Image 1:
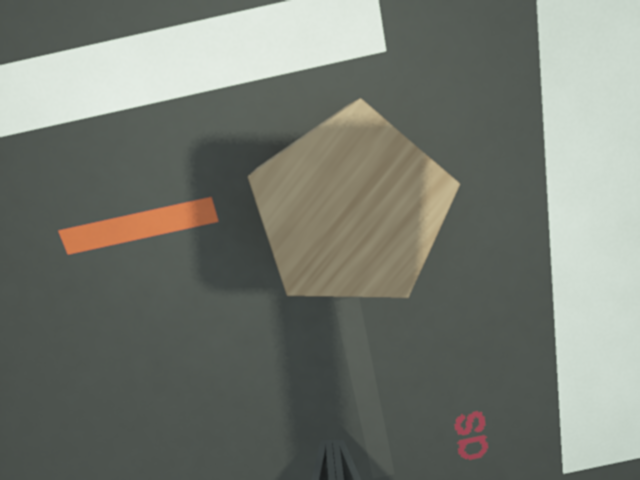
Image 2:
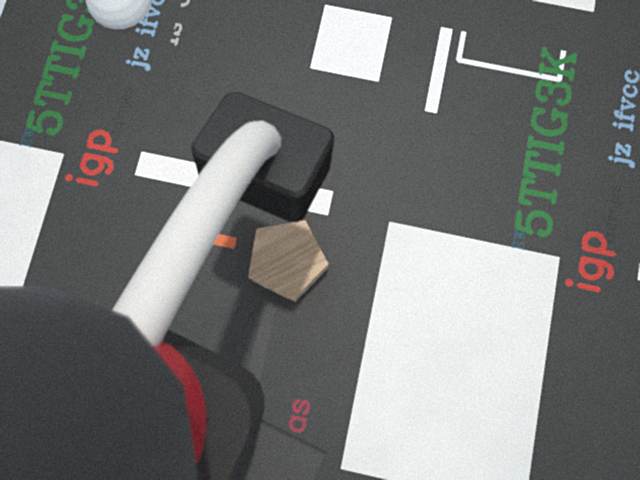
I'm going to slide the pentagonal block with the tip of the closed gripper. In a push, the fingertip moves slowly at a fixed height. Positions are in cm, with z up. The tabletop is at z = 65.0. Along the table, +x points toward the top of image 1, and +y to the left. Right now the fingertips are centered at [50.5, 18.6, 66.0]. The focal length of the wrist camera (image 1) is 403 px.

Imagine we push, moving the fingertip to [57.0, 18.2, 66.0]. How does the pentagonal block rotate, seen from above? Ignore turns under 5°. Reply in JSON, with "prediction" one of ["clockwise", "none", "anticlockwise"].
{"prediction": "none"}

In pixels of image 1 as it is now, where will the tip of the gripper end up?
[349, 242]

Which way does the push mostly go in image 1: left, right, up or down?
up
